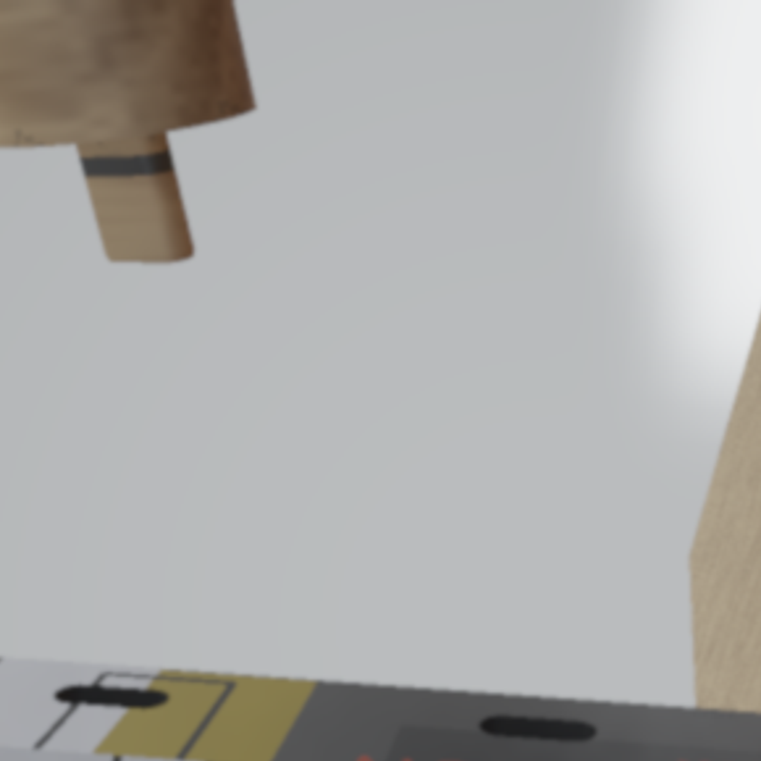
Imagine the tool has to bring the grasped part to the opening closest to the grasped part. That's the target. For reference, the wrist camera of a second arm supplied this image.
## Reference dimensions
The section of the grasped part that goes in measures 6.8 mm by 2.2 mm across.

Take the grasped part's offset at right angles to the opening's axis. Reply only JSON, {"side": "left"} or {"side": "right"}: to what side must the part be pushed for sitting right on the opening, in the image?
{"side": "left"}
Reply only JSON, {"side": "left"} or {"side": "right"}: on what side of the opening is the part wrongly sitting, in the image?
{"side": "right"}
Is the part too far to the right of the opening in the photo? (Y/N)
Y
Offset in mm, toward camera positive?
2.2 mm
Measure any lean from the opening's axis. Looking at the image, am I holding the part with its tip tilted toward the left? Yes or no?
No
